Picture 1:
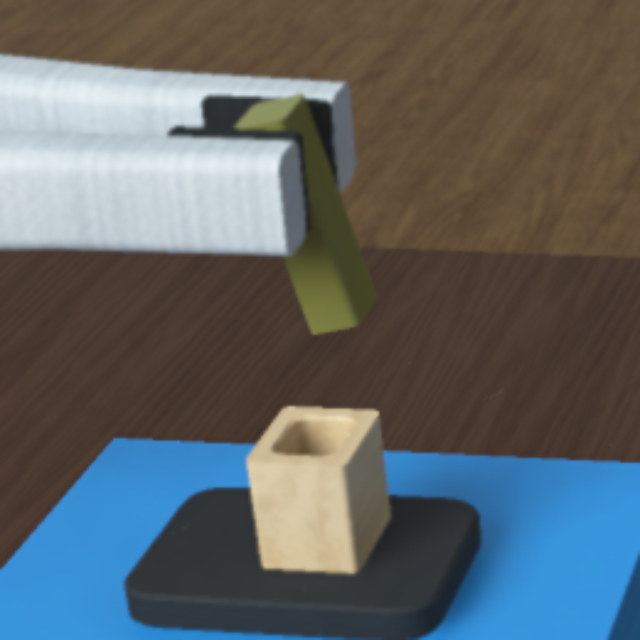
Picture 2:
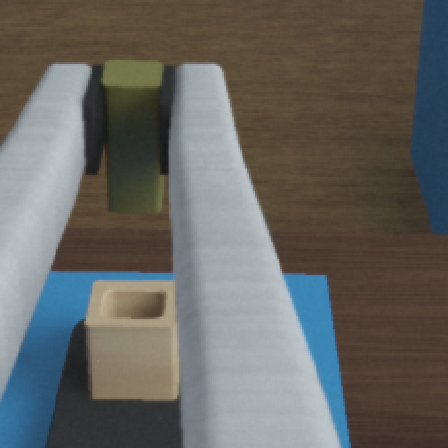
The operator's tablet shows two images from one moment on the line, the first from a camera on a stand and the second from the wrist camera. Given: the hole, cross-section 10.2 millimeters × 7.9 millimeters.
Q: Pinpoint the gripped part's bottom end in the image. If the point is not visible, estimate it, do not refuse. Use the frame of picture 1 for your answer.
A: (344, 314)
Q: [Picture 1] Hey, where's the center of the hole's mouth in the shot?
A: (313, 435)
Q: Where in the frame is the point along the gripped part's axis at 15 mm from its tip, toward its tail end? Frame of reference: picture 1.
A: (302, 202)
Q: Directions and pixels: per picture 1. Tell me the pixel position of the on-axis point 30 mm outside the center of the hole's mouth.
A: (284, 211)
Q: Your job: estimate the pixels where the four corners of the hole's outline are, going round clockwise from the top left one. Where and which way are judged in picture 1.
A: (296, 415), (356, 418), (331, 455), (270, 452)
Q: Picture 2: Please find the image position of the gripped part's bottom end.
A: (135, 199)
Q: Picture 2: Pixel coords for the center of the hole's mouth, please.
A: (133, 303)
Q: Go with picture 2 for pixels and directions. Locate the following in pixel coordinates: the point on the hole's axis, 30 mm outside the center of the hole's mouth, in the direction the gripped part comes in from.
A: (127, 147)
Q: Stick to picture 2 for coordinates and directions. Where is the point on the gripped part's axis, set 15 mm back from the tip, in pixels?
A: (133, 131)
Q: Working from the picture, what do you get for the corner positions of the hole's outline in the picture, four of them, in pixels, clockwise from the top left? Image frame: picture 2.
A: (106, 289), (164, 290), (161, 317), (101, 317)
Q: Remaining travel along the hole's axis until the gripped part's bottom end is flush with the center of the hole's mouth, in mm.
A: 17.0 mm
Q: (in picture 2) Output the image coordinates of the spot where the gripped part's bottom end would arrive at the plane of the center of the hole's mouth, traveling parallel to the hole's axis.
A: (138, 282)
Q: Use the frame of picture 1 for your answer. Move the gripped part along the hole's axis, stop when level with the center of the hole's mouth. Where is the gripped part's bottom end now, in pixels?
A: (359, 438)
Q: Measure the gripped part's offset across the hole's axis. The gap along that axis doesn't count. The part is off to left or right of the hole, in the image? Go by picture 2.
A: Right
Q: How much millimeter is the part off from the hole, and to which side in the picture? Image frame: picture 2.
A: 1.0 mm to the right
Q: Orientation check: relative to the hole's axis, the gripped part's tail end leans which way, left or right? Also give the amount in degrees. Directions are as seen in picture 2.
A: 1° right
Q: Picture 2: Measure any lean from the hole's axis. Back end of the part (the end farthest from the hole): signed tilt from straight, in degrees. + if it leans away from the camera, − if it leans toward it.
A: -13°
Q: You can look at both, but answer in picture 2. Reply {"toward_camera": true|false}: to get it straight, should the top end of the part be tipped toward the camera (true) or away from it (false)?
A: {"toward_camera": false}
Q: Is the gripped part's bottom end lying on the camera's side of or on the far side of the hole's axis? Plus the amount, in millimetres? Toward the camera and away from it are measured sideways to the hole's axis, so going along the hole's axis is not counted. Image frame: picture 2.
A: 6.0 mm to the far side
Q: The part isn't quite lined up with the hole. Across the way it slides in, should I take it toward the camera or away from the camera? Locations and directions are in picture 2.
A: toward
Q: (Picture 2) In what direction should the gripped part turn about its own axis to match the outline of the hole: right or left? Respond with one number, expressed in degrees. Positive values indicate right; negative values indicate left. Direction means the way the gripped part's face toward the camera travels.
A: -1
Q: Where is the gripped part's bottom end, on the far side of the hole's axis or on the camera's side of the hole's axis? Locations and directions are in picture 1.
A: Camera's side
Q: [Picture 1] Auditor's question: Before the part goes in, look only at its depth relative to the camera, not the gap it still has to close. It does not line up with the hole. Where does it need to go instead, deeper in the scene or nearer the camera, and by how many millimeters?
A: Deeper in the scene, 2.4 mm
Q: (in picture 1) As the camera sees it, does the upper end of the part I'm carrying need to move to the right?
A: Yes
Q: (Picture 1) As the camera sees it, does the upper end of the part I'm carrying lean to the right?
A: No
